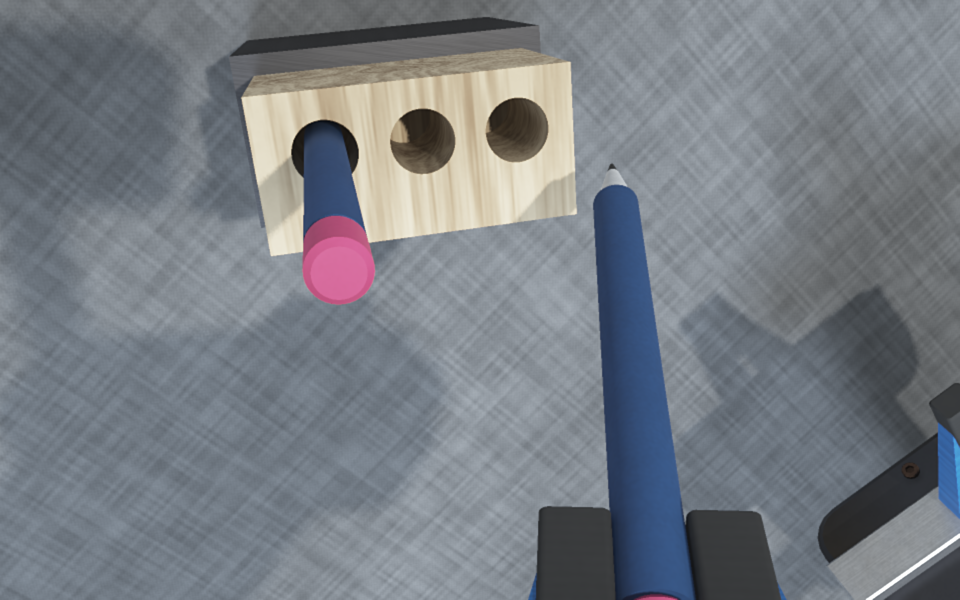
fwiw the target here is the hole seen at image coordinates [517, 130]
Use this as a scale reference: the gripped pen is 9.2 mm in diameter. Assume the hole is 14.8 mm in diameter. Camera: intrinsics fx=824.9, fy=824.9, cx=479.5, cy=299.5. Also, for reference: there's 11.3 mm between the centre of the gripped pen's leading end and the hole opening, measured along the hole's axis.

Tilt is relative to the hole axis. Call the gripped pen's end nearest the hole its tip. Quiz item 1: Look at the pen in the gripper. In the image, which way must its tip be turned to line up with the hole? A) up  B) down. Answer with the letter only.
B

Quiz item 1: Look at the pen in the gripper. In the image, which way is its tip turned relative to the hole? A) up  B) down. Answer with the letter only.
A

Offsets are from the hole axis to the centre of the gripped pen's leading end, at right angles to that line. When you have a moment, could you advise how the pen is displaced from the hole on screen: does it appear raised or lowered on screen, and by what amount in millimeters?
Lowered, 6.5 mm

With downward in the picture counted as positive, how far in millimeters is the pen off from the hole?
+6.5 mm

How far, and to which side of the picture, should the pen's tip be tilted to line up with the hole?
16° to the left

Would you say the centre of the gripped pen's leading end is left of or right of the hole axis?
Right

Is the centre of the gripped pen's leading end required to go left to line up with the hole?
Yes
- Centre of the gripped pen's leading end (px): [611, 165]
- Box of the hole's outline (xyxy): [485, 97, 548, 162]
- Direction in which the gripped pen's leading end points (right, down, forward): [0.08, -0.58, 0.81]
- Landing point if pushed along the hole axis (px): [595, 155]
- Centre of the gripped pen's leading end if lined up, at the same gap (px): [529, 138]
